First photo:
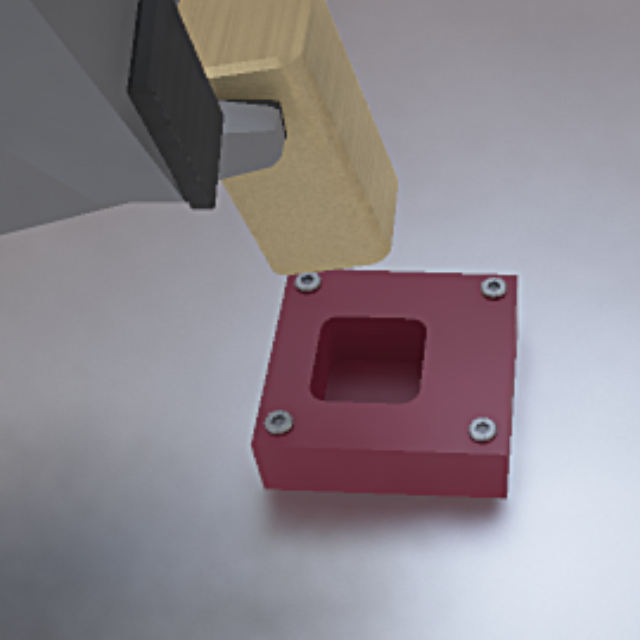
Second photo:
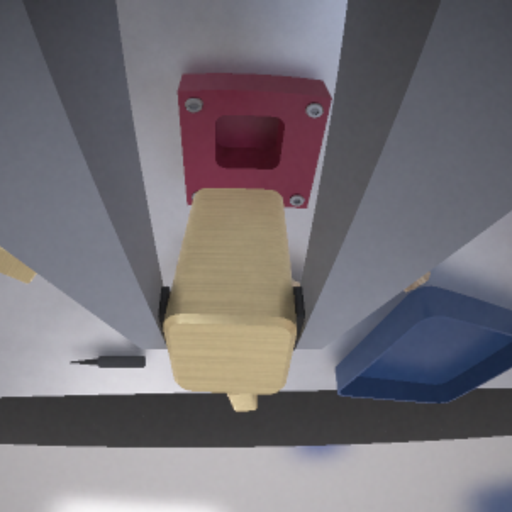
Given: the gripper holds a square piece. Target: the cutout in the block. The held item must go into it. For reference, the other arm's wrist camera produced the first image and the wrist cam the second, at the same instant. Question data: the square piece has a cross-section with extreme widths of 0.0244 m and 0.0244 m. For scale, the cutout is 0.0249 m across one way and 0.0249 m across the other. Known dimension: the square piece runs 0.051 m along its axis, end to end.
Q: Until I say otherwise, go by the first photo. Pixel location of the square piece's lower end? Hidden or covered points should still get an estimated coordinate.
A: (337, 226)
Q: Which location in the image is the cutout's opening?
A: (369, 358)
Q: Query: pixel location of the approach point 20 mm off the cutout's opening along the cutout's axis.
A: (359, 301)
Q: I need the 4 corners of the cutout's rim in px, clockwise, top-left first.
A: (322, 315), (428, 319), (418, 404), (306, 400)
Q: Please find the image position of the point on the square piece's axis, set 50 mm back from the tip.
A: (238, 22)
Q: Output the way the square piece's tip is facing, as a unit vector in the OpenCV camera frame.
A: [0.20, 0.57, 0.80]
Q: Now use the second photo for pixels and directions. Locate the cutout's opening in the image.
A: (248, 143)
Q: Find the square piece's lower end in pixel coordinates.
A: (237, 223)
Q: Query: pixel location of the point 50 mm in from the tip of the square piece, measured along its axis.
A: (229, 359)
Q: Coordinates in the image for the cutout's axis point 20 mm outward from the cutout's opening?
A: (250, 172)
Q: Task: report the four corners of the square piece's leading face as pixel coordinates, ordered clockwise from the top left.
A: (197, 189), (279, 192), (273, 254), (201, 252)
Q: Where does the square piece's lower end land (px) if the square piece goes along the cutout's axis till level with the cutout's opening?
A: (236, 140)
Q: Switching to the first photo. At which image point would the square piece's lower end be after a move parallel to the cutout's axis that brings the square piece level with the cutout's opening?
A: (362, 374)
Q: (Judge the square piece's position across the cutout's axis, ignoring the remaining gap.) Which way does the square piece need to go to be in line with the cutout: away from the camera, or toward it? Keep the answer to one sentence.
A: It needs to go away from the camera.
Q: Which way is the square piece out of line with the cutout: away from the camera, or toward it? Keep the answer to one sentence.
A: It is out of line toward the camera.
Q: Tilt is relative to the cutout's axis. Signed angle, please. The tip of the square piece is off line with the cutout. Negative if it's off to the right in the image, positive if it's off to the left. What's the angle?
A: -12°
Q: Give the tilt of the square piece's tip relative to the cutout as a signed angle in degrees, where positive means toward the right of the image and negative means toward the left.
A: +12°
